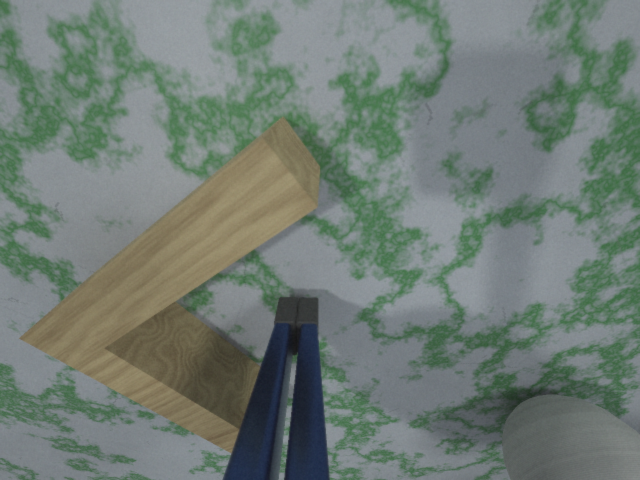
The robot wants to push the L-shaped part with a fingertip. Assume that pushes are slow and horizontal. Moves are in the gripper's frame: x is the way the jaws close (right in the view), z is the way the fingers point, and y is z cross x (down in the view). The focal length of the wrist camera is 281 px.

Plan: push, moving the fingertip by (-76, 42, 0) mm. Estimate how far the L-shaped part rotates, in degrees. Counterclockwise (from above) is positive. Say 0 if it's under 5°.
-29

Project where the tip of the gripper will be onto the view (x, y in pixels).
(157, 368)

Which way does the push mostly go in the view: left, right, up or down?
left

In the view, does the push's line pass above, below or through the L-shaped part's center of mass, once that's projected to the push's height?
Below it

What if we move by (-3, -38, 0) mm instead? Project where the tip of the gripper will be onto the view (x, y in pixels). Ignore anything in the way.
(287, 241)
